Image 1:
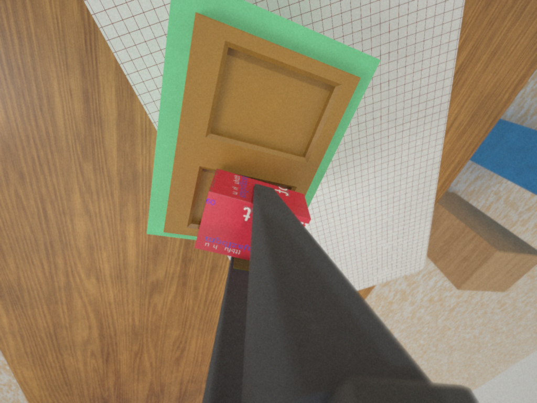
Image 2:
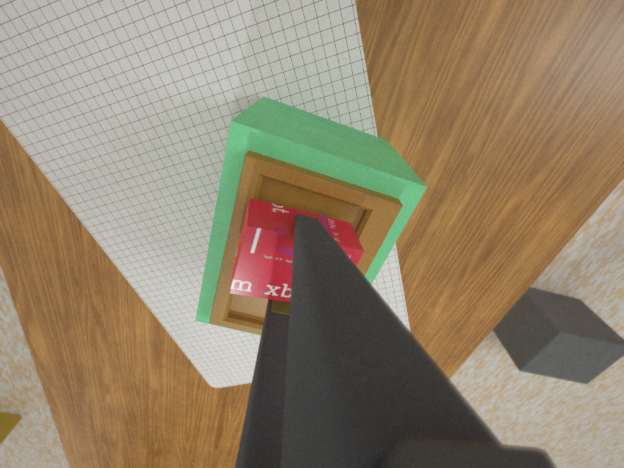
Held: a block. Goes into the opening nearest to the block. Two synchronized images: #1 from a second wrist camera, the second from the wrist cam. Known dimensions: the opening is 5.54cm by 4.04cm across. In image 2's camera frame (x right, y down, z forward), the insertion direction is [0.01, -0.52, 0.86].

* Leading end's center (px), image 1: [252, 207]
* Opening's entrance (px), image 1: [241, 207]
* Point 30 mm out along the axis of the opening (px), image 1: [245, 240]
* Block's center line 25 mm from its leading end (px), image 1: [250, 234]
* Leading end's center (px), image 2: [291, 241]
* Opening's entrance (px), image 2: [304, 229]
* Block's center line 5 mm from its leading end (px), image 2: [292, 246]
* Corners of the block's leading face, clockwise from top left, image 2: [250, 197], [350, 222], [325, 276], [234, 259]
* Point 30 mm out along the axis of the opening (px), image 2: [302, 263]
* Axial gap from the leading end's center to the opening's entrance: 6.2 mm
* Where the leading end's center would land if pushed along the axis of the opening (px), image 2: [292, 235]
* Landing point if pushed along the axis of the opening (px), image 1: [251, 201]
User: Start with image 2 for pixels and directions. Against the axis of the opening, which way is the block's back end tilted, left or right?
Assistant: Right
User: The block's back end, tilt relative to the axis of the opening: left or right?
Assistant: Right
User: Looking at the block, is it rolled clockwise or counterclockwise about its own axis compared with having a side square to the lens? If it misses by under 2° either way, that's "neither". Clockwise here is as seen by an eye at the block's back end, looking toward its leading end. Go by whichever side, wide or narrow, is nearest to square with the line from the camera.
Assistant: Clockwise
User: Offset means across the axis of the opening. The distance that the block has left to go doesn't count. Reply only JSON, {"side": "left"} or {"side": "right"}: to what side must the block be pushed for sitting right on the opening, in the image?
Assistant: {"side": "right"}
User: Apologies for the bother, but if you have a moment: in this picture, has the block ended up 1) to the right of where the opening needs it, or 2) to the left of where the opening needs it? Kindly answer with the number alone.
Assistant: 2
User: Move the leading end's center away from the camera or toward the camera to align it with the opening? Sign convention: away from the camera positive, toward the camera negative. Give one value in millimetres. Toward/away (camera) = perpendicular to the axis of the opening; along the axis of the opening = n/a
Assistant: -4.5
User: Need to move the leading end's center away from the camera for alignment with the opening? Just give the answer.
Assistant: No
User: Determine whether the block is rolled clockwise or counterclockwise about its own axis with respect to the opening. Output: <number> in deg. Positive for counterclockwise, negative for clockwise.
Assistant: -1
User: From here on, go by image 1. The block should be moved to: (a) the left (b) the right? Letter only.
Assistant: a
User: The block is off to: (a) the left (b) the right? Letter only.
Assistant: b
